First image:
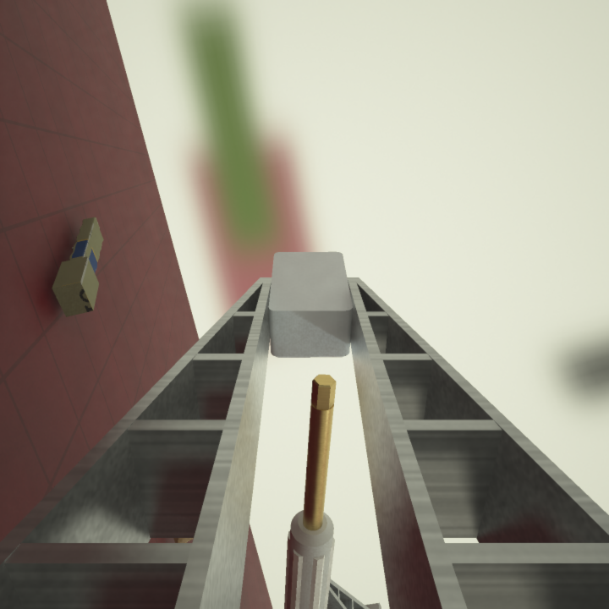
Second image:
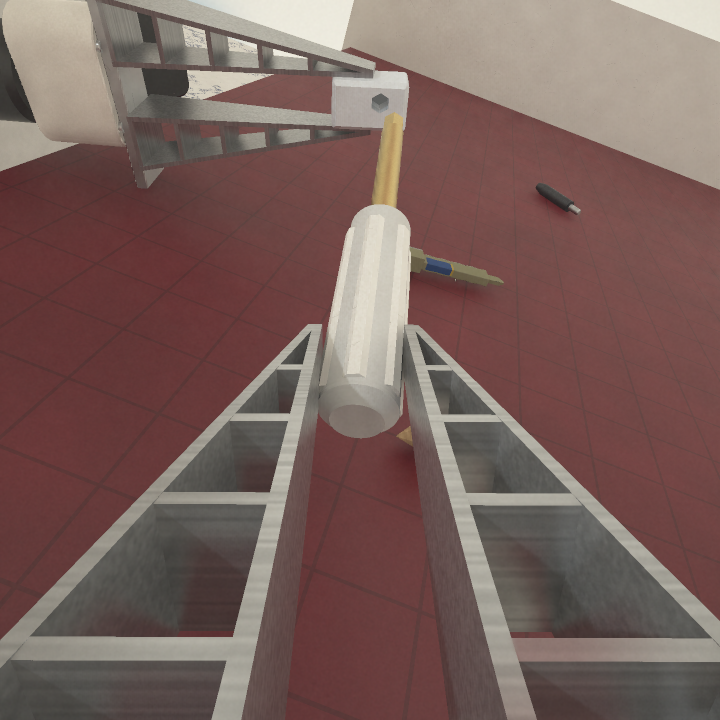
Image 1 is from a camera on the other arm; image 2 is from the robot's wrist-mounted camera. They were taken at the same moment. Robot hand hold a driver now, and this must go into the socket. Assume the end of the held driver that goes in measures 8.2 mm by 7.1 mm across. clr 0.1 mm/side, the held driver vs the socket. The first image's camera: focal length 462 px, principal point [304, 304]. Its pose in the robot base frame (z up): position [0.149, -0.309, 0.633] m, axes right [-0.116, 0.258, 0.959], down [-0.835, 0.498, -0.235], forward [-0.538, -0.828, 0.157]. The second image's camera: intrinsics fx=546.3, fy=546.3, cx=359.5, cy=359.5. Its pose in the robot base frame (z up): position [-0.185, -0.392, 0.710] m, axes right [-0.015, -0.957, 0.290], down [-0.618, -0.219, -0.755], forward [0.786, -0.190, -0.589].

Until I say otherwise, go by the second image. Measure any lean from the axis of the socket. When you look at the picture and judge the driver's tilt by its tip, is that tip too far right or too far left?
The tip is too far right.

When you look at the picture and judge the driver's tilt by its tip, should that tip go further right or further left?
The tip should go further left.

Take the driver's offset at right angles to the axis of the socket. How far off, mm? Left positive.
-5.1 mm

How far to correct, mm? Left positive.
5.1 mm

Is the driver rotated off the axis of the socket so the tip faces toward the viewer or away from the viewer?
toward

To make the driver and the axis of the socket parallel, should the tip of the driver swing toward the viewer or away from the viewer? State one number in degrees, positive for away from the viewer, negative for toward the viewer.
+2

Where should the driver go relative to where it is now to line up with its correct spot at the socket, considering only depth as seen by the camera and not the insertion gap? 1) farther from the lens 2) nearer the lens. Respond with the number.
1
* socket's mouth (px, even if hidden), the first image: [315, 317]
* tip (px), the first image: [324, 379]
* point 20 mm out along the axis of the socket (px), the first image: [315, 369]
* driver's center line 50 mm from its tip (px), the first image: [315, 484]
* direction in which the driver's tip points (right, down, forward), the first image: [0.05, -0.89, -0.45]
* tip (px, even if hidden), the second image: [393, 121]
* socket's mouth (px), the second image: [380, 103]
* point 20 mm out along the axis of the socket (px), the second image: [381, 121]
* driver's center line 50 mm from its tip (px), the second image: [385, 188]
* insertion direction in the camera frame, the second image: [0.01, -0.71, 0.71]
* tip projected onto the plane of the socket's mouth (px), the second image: [391, 95]
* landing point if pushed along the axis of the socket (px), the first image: [326, 309]
